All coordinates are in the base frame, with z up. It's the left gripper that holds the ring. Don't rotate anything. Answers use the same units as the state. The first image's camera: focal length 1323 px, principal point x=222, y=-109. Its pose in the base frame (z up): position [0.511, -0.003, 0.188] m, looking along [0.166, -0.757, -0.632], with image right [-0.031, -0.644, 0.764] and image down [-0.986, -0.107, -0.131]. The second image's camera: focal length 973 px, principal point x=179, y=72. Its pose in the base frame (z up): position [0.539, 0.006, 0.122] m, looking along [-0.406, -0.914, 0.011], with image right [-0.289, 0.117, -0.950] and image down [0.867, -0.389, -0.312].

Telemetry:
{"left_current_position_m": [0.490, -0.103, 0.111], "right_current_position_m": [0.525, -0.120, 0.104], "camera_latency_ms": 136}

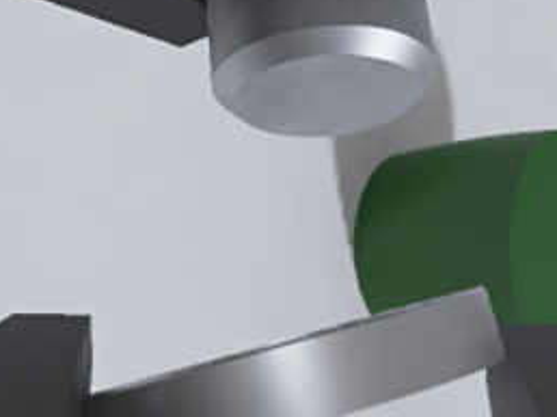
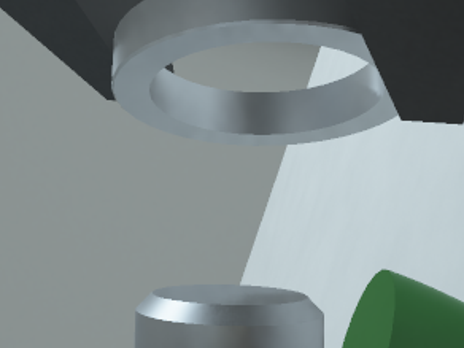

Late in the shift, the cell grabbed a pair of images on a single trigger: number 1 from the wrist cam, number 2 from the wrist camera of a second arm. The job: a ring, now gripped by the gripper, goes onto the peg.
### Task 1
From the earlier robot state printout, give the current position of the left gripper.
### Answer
[0.490, -0.103, 0.111]
